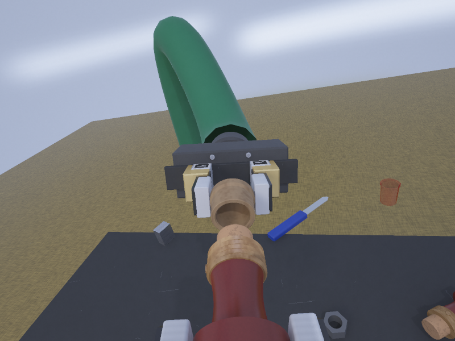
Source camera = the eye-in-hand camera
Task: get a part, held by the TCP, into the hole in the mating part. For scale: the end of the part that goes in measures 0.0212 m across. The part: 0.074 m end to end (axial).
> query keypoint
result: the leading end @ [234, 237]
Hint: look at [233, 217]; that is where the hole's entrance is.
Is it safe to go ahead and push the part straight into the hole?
Yes. It's lined up and straight, so push it straight in.

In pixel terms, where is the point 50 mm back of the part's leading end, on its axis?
[239, 322]

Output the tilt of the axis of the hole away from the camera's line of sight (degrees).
40°

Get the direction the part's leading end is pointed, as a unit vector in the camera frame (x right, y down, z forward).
[-0.02, -0.50, 0.87]

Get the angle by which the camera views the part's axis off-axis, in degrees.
44°

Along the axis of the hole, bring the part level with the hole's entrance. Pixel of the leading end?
[233, 217]

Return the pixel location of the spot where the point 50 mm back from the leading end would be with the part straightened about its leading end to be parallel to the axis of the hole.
[239, 322]
